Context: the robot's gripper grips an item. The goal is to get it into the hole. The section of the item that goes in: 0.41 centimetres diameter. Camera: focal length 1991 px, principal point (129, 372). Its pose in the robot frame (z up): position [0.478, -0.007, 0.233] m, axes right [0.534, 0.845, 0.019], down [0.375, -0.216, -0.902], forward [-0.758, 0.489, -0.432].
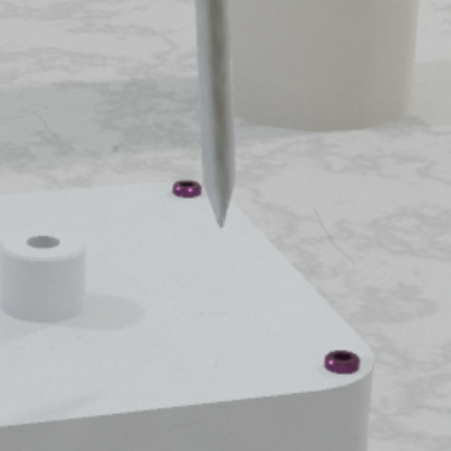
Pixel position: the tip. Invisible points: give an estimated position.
(221, 226)

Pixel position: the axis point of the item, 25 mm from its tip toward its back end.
(213, 26)

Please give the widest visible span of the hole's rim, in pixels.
34 px

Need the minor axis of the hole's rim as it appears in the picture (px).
13 px

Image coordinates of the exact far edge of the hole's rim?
(43, 235)

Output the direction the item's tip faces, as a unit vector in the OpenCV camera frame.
[0.06, 0.91, 0.42]

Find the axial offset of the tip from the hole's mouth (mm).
6.7 mm

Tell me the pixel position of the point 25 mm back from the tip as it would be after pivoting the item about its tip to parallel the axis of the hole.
(229, 27)

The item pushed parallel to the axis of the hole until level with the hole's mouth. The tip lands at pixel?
(218, 277)

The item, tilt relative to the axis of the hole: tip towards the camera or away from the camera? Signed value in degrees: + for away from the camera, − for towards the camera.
-1

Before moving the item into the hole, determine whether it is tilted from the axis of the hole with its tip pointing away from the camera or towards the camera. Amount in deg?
Towards, 1 deg

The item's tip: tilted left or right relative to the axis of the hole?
Right

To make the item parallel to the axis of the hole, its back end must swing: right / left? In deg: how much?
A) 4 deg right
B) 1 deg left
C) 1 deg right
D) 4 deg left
A

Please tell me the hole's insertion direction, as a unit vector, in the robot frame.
[0.00, 0.00, -1.00]

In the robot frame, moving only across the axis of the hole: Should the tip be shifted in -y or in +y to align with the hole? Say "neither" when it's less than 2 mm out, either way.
-y

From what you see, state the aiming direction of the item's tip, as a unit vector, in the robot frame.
[0.05, 0.06, -1.00]

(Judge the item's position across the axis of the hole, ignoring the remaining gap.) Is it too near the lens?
Yes

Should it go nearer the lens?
No
